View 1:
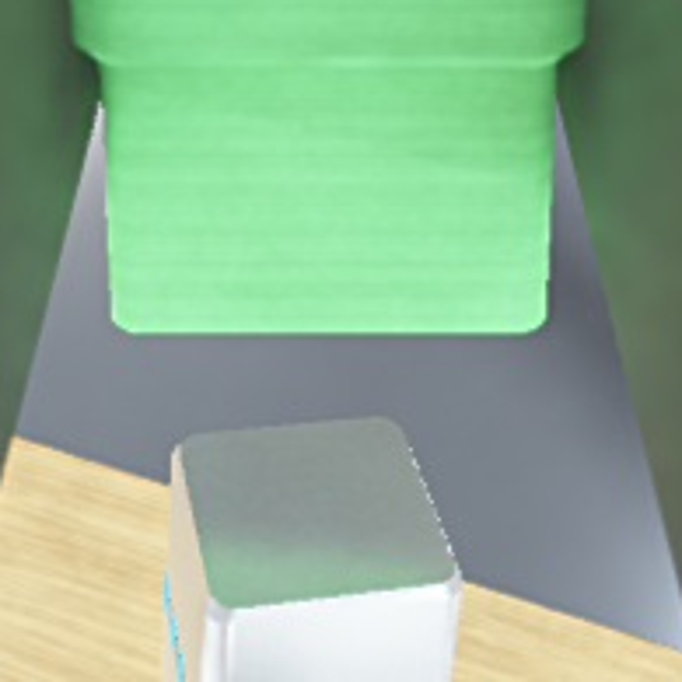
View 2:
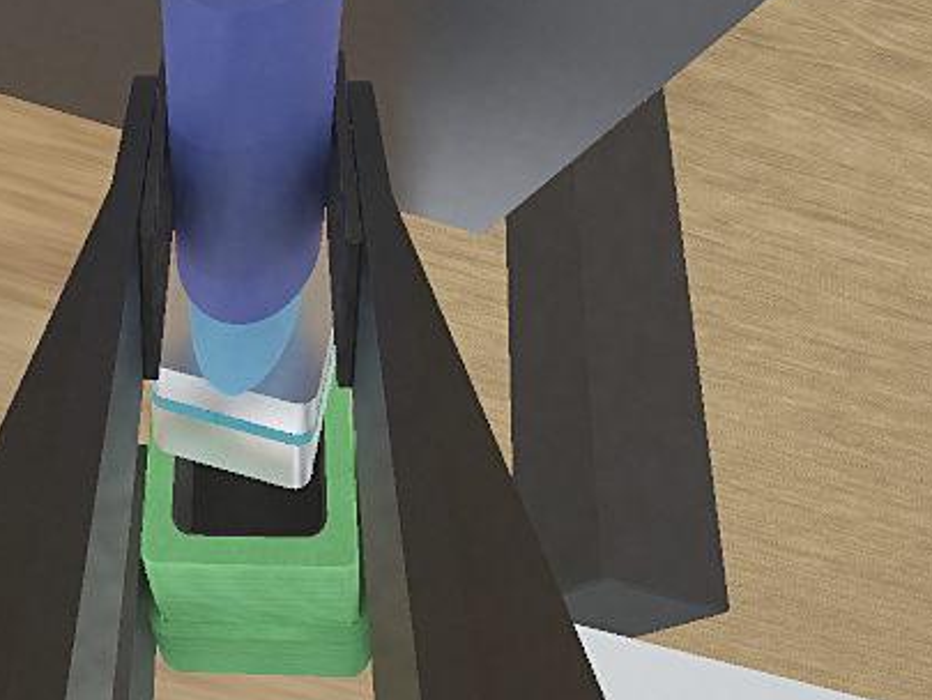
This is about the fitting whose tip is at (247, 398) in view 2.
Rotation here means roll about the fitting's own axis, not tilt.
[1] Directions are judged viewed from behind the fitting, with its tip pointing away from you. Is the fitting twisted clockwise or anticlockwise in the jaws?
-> clockwise

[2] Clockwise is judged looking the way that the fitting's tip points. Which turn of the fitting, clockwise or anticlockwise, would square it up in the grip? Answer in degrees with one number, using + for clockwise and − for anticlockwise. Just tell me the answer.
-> -13.3

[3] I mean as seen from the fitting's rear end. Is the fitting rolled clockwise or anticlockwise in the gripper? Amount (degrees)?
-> 13.3 degrees clockwise
